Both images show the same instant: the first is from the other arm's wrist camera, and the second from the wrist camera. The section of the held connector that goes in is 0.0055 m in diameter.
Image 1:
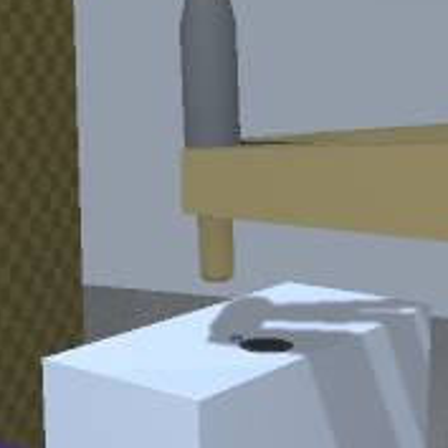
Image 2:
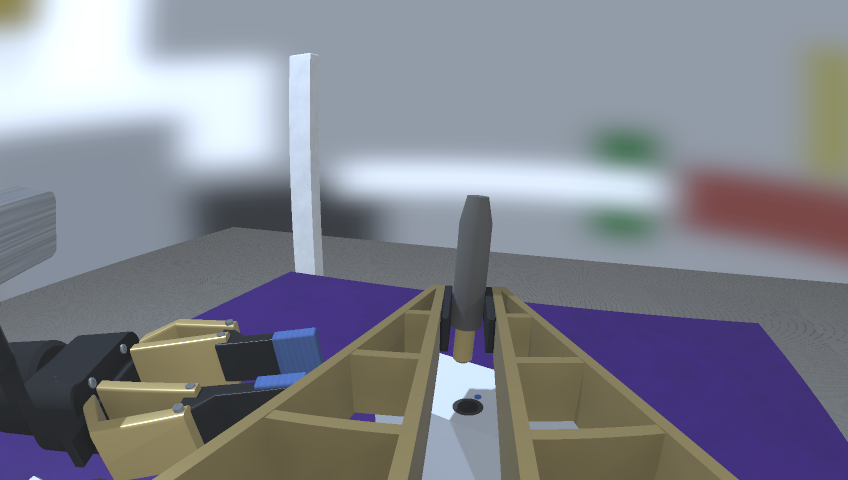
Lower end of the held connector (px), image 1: [217, 280]
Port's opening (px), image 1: [265, 345]
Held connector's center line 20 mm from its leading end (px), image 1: [212, 153]
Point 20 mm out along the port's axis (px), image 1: [266, 222]
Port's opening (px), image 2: [467, 406]
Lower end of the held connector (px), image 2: [462, 360]
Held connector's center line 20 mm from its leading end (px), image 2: [469, 294]
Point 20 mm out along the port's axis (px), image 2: [471, 344]
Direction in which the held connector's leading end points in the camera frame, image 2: [-0.07, 0.98, 0.20]
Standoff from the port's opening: 11 mm
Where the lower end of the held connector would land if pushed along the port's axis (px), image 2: [460, 392]
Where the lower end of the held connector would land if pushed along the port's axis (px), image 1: [218, 347]
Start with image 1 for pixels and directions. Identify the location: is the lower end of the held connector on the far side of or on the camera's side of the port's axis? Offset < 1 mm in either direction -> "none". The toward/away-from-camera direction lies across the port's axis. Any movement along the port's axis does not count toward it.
Camera's side
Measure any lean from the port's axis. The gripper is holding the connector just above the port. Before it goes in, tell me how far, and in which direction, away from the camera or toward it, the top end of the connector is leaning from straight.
4 degrees, away from the camera
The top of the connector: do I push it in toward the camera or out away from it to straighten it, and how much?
In toward the camera, 4 degrees
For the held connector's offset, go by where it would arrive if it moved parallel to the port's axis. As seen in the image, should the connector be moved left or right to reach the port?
Right
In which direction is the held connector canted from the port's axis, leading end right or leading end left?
Right
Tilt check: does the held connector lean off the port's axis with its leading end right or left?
Right
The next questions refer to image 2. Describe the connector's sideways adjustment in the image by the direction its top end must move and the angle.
Left, 3°
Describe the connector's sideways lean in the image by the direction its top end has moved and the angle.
Right, 3°
